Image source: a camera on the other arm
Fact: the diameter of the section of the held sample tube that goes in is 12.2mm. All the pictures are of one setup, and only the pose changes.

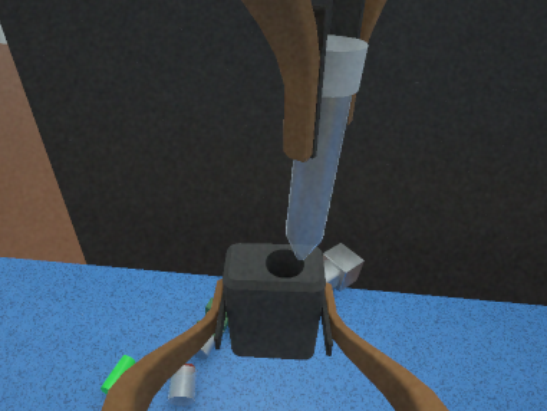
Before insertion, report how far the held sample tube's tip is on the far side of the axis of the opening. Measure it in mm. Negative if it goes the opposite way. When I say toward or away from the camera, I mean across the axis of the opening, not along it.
-6.2

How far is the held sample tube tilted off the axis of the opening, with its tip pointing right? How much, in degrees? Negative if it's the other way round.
-3

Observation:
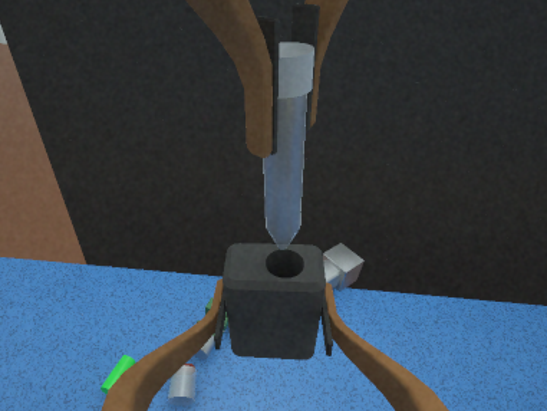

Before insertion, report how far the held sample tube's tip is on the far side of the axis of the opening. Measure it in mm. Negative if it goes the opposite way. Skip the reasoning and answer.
1.1

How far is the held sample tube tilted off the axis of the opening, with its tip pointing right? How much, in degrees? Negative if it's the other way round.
1

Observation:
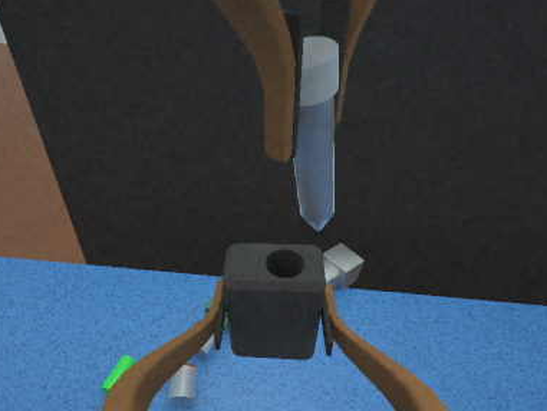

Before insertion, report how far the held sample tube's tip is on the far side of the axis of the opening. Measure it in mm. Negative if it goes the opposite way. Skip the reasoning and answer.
10.6

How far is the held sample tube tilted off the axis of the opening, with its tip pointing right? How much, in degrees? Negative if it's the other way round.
7

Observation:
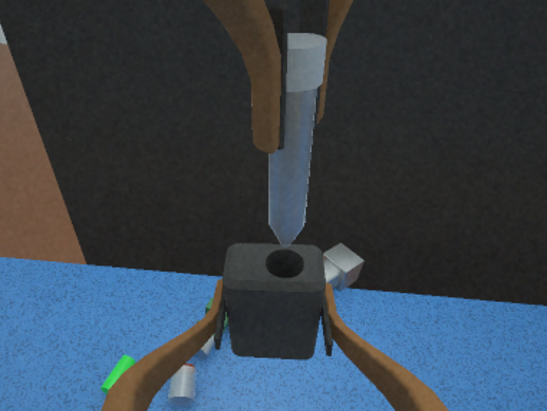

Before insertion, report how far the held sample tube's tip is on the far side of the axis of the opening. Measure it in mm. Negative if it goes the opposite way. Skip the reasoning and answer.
0.0

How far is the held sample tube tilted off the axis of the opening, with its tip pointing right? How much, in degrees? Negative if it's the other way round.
0

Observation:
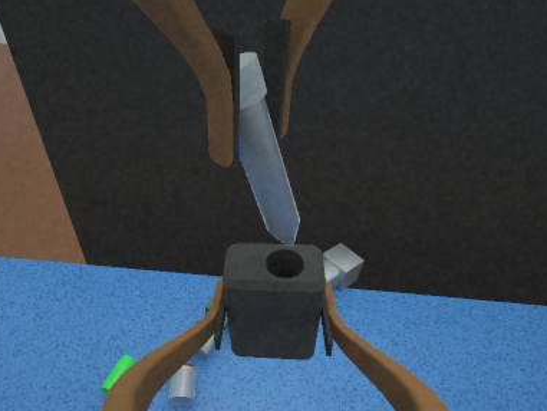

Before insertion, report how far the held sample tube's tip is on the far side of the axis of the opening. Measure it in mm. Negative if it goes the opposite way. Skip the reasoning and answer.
3.7

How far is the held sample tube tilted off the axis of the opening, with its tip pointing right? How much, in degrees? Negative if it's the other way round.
16

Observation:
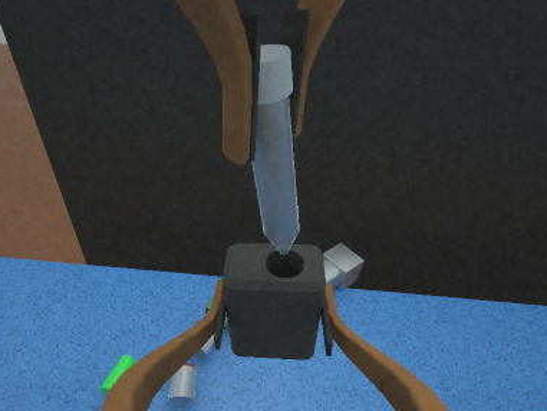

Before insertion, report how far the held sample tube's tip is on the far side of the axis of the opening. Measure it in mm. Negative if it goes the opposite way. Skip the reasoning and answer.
-1.9

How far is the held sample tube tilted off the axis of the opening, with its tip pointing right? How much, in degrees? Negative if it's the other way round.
7

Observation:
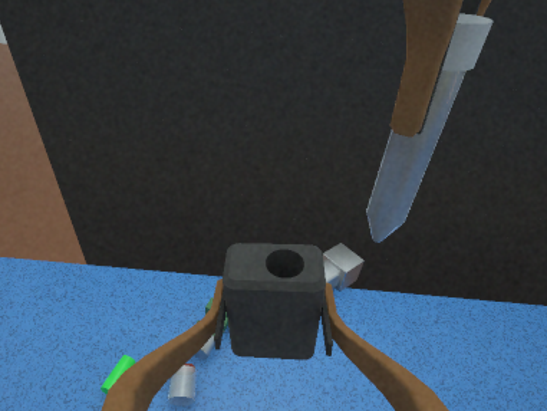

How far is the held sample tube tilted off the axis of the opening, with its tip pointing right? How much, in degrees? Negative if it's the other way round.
-3

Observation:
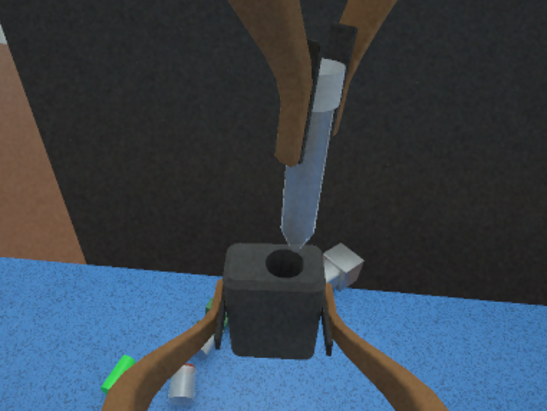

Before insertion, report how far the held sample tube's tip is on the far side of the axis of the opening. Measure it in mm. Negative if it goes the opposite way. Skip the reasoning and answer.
5.4

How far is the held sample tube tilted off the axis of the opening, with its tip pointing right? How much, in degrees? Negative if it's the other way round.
-2
